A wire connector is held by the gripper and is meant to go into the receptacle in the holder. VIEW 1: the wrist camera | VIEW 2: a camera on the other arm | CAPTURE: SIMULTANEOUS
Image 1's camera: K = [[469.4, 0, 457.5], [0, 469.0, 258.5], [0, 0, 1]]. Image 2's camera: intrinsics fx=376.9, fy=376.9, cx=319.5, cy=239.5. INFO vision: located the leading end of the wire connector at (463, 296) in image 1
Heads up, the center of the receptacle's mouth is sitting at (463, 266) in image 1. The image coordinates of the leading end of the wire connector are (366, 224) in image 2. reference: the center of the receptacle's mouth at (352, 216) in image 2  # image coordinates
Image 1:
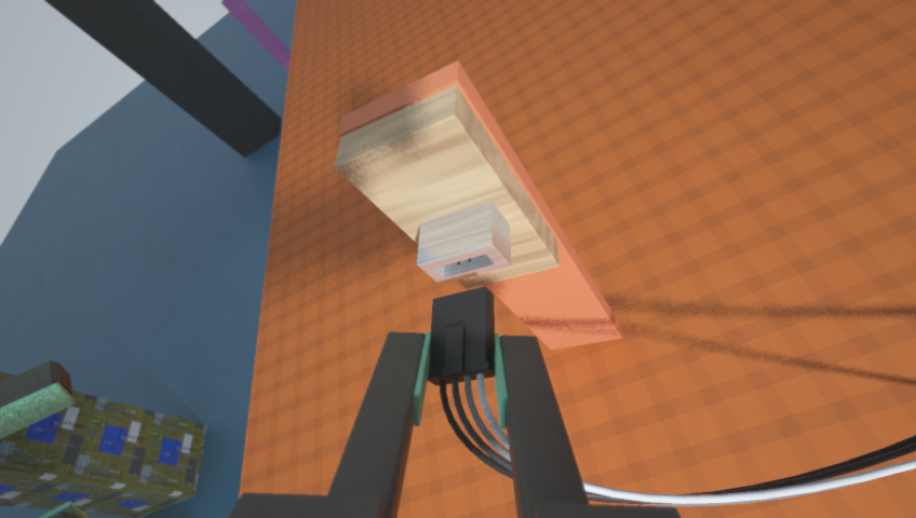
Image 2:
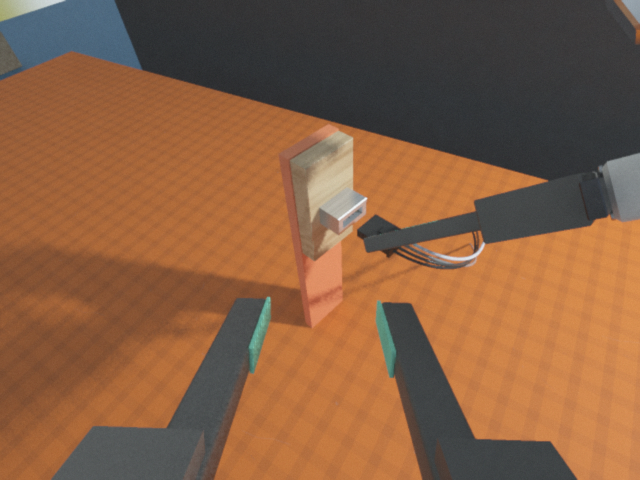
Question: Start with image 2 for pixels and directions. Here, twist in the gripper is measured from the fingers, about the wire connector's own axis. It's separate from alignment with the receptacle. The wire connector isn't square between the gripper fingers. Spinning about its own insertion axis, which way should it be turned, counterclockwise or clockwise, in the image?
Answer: clockwise
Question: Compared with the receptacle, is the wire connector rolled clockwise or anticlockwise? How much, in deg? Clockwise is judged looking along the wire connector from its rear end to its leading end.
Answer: 0°
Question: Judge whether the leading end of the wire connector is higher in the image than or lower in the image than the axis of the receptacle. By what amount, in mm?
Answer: Higher, 0.1 mm
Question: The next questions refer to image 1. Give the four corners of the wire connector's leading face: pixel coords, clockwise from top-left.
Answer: (431, 298), (485, 285), (494, 294), (442, 306)
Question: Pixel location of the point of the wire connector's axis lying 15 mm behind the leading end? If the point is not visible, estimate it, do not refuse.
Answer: (462, 339)
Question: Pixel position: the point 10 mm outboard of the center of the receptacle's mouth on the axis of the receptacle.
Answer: (463, 292)
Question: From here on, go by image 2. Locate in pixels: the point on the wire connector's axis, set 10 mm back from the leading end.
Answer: (377, 232)
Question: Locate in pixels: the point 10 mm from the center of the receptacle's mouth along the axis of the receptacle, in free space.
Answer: (364, 223)
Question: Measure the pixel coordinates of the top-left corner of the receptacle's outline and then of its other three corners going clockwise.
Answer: (343, 221), (362, 205), (362, 213), (343, 228)
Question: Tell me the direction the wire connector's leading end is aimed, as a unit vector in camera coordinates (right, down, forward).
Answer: [-0.71, -0.49, 0.50]
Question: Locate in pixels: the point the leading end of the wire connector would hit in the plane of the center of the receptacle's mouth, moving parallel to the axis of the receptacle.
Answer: (352, 216)
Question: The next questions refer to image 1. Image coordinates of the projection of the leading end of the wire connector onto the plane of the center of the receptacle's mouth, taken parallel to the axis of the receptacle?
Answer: (463, 266)
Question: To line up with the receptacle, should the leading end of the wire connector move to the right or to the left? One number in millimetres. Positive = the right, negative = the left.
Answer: 0.0
